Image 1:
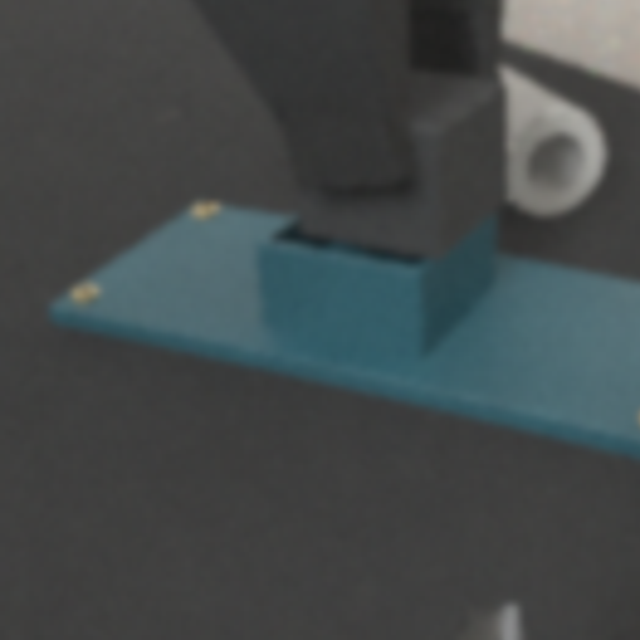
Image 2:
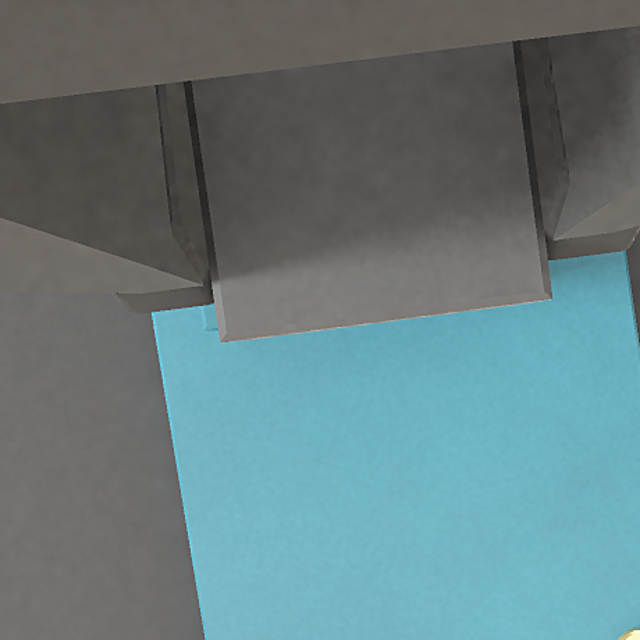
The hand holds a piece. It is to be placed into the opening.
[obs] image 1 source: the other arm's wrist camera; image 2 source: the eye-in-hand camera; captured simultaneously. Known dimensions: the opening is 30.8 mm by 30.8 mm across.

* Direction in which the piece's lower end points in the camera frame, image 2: [-0.05, -0.05, 1.00]
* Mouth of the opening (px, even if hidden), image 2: (341, 142)
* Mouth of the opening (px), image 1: (379, 220)
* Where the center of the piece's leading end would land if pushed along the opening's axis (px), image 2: (368, 182)
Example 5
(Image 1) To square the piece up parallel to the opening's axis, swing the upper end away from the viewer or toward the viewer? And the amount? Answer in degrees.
0 deg
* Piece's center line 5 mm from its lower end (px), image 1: (405, 195)
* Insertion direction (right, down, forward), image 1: [-0.02, 0.76, 0.64]
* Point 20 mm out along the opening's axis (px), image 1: (376, 122)
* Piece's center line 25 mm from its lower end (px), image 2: (364, 152)
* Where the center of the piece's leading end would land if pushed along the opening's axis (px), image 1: (405, 220)
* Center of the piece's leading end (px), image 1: (405, 219)
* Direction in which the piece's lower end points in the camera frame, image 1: [-0.02, 0.76, 0.64]
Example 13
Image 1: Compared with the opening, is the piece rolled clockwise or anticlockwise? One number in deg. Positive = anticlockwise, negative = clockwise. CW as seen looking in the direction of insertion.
-1
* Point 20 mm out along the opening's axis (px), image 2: (333, 112)
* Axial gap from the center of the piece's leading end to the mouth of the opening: 0.2 mm
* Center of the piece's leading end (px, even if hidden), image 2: (368, 182)
